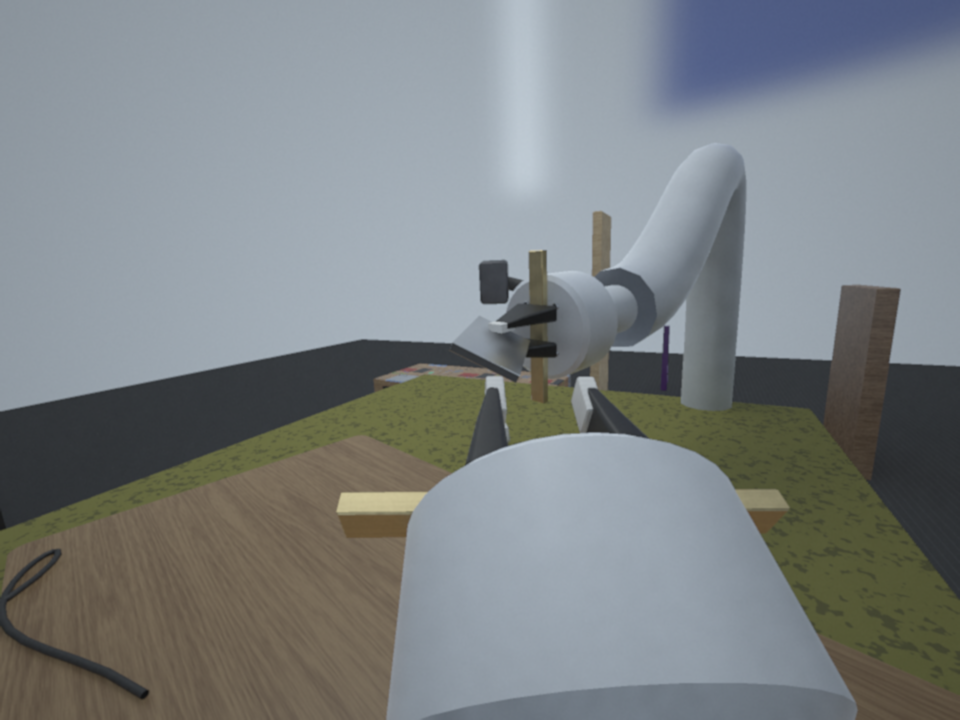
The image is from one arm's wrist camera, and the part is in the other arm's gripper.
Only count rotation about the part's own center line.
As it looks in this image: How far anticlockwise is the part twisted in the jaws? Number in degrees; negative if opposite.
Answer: -27.8

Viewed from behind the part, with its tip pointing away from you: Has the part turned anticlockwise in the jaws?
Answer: Yes

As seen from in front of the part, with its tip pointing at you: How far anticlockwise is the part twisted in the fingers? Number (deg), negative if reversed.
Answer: -27.8

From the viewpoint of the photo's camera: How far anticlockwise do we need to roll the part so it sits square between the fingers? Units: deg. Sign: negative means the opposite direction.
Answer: 27.8
